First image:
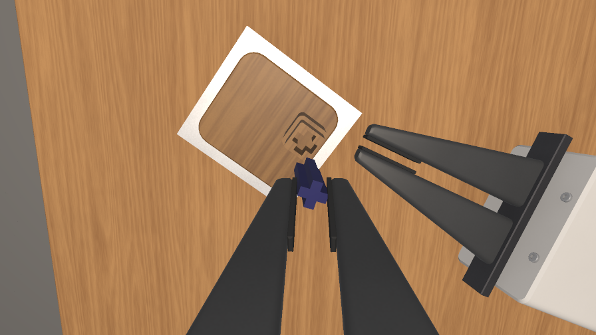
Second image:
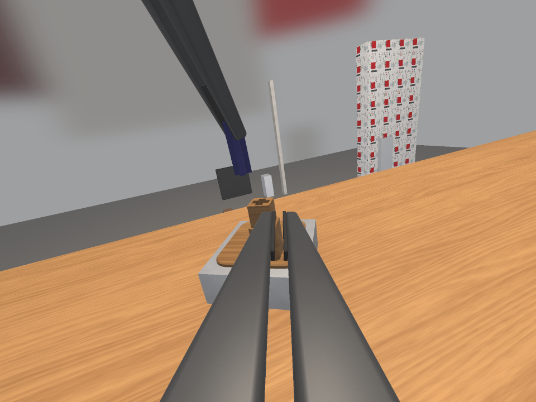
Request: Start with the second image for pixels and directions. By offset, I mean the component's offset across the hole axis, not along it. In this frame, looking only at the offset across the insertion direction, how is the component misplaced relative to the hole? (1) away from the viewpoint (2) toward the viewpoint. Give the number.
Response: 2

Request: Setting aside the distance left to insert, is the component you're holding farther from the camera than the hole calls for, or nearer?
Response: Nearer

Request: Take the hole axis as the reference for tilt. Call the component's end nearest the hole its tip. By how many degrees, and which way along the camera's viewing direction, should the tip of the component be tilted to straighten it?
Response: 5° toward the camera

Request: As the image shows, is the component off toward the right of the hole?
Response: No

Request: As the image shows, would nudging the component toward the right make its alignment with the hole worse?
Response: No

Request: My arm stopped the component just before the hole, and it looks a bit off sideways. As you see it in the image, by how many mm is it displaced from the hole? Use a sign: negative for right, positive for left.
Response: +7 mm
